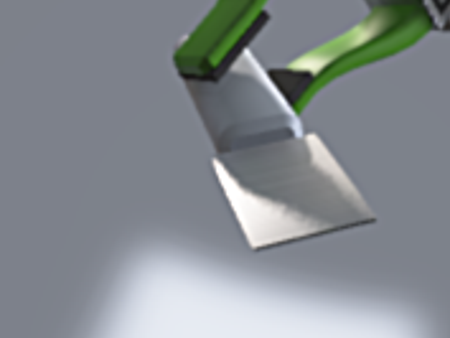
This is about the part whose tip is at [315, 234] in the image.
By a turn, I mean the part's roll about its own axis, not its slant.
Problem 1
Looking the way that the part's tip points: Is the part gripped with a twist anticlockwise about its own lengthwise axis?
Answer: yes

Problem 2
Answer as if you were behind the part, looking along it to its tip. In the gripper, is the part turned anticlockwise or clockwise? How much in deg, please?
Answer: 31 deg anticlockwise

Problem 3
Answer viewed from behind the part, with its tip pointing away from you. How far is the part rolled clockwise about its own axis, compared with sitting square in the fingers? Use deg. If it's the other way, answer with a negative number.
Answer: -31

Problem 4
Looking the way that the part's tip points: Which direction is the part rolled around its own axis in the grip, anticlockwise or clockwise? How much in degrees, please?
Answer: 31 deg anticlockwise
